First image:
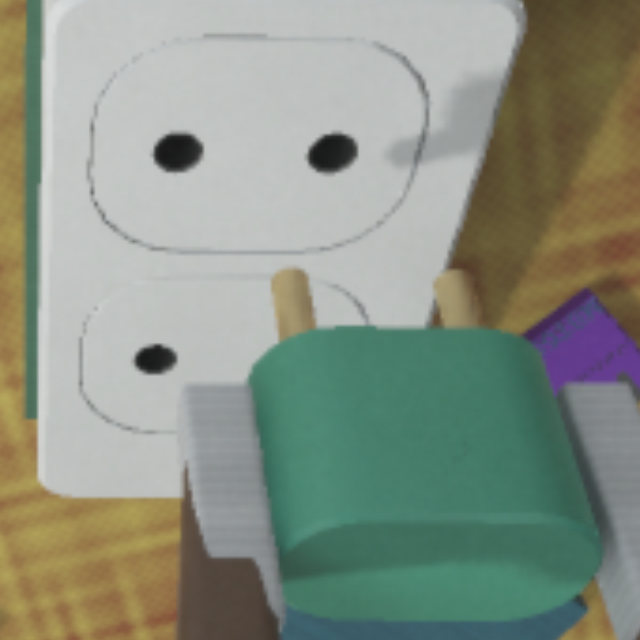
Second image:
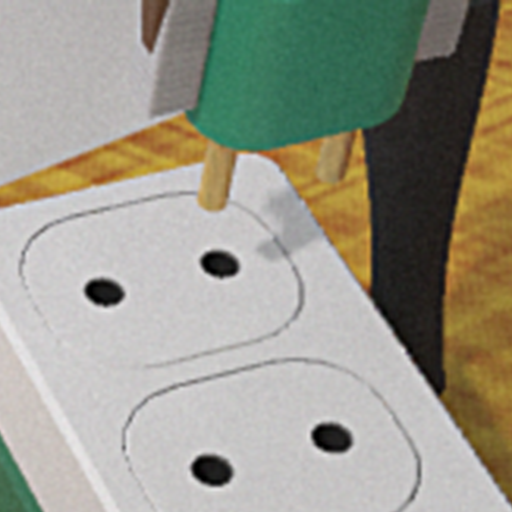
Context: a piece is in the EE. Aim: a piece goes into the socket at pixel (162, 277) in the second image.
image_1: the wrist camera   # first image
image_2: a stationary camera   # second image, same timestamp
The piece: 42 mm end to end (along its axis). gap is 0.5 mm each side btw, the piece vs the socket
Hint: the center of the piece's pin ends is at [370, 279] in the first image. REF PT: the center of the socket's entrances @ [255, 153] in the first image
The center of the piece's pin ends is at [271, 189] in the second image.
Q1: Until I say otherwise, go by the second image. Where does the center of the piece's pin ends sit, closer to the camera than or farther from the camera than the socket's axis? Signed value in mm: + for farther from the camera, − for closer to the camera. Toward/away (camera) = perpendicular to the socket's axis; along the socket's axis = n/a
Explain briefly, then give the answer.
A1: The second image: tip at [271, 189], socket at [162, 277]
The first image: tip at [370, 279], socket at [255, 153]
Let g be the gap along the axis, d the offset away from the second image's camera, and s the offset to the right in the second image
s ≈ 12.7 mm
In the second image it looks 14.9 mm out along the axis: 0.73 g + 0.68 d - 0.02 s = 14.9
In the first image it looks 17.0 mm out along the axis: 0.61 g - 0.51 d + 0.6 s = 17.0
Solving: g = 17.9 mm, d = 3.0 mm
Final answer: 3.0
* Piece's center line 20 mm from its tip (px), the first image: [397, 405]
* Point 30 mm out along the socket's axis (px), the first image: [284, 322]
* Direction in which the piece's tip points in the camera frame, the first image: [0.02, -0.76, 0.64]
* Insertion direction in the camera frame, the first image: [0.01, -0.76, 0.65]
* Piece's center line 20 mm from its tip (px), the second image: [296, 78]
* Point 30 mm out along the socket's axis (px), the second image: [193, 119]
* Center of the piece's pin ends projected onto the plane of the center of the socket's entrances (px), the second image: [249, 281]
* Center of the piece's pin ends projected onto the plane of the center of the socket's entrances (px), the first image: [347, 183]
